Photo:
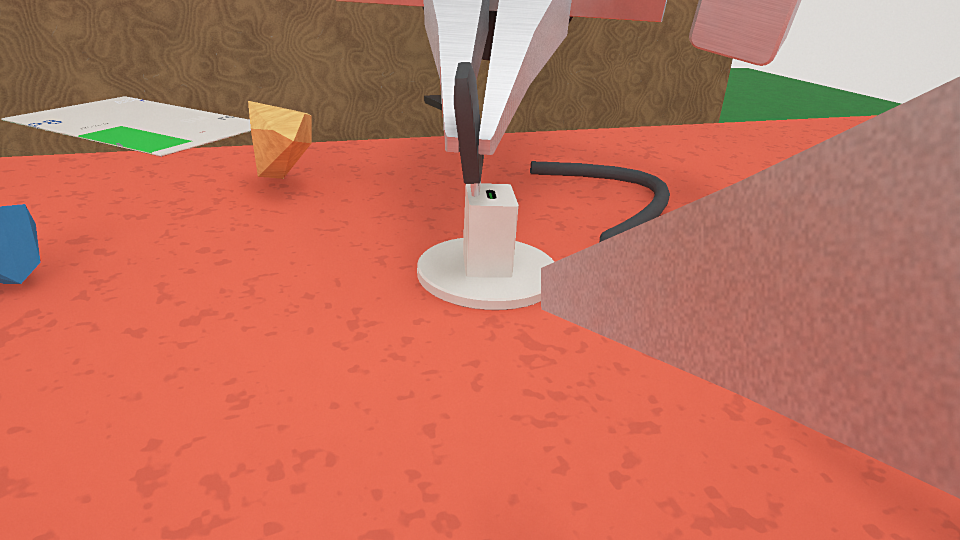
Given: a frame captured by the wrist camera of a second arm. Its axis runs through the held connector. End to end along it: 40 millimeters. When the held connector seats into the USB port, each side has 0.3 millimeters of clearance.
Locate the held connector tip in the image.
(476, 189)
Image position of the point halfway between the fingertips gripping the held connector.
(468, 145)
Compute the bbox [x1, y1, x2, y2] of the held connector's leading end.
[471, 181, 480, 197]
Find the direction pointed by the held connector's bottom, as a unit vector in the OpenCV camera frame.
[0.09, 0.72, 0.69]
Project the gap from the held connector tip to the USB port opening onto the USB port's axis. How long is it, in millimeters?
2.2 mm
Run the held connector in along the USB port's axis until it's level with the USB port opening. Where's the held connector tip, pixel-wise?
(475, 196)
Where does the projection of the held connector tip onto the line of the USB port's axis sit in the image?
(491, 187)
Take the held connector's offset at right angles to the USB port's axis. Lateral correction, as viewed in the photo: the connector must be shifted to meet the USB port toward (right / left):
Right
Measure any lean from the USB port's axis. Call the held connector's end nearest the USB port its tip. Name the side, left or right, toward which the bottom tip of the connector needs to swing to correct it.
left
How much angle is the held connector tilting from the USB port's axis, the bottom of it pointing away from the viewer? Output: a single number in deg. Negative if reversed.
+17
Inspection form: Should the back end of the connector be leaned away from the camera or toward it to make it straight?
The back end should be leaned 17° away from the camera.
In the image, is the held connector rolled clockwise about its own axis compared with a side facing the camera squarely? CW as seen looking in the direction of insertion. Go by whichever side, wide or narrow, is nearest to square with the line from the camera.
yes
